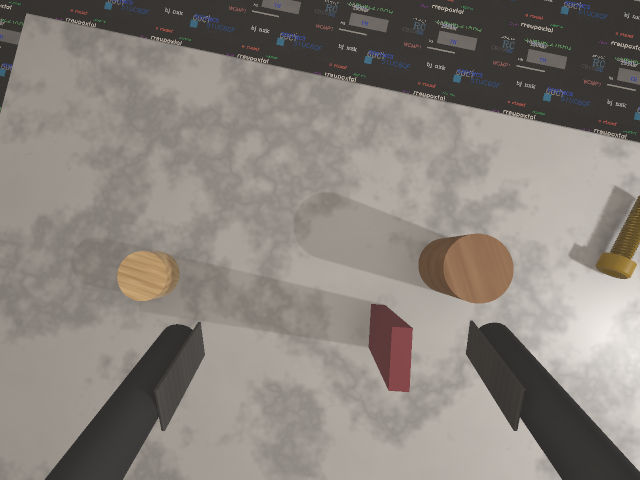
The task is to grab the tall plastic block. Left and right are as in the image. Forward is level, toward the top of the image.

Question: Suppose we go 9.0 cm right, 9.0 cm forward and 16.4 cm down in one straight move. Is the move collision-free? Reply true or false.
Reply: true
